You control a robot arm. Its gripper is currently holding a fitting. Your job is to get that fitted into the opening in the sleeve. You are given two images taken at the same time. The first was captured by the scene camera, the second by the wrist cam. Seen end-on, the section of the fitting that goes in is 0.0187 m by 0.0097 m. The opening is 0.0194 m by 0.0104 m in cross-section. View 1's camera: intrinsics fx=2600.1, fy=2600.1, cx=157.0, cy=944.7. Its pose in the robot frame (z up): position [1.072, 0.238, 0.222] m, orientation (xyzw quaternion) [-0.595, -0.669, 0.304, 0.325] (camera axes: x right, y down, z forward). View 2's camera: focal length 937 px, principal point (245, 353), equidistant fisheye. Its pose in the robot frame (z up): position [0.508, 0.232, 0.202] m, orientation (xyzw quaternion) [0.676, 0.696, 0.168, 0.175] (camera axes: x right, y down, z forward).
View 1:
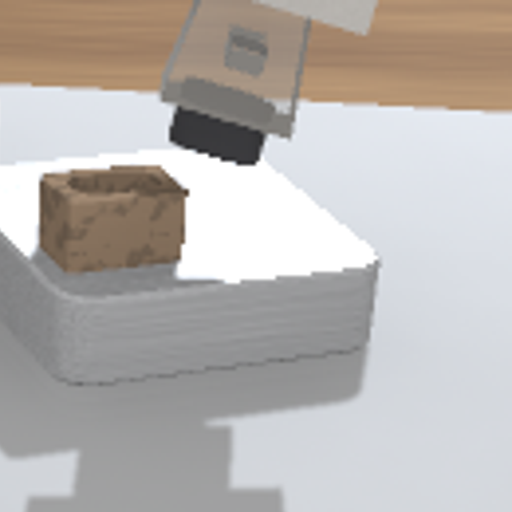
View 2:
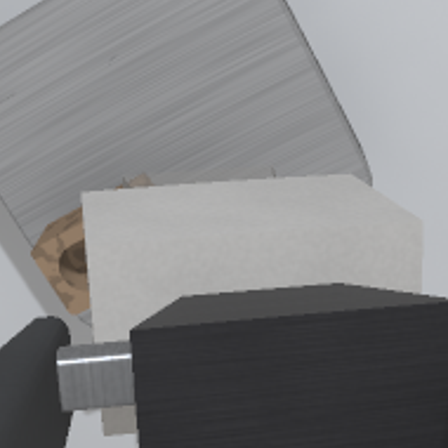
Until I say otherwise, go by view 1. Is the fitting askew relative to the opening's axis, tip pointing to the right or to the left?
Left

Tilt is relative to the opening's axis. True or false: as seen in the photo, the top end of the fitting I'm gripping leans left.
False

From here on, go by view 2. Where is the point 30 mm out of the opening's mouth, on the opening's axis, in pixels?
(76, 324)

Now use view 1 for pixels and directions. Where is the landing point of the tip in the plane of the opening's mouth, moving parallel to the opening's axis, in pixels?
(210, 172)

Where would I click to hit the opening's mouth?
(114, 182)

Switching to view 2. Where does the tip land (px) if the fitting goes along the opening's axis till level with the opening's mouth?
(195, 206)

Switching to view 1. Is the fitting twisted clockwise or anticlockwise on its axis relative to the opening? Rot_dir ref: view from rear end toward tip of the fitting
Clockwise

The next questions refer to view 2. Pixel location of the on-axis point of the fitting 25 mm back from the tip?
(214, 248)

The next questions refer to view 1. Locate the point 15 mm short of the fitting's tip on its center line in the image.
(234, 76)

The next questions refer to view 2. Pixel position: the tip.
(194, 213)

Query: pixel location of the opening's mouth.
(103, 257)

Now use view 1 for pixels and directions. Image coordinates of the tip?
(212, 151)

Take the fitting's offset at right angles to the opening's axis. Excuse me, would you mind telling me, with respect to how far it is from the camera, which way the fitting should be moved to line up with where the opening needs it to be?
Nearer the camera

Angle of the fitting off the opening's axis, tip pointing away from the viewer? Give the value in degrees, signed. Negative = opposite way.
-6

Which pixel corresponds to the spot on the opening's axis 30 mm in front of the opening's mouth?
(124, 28)

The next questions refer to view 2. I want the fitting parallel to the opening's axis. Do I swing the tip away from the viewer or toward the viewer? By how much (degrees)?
Toward, 10°

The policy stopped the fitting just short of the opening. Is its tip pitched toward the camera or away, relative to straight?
Its tip is pitched away from the camera.
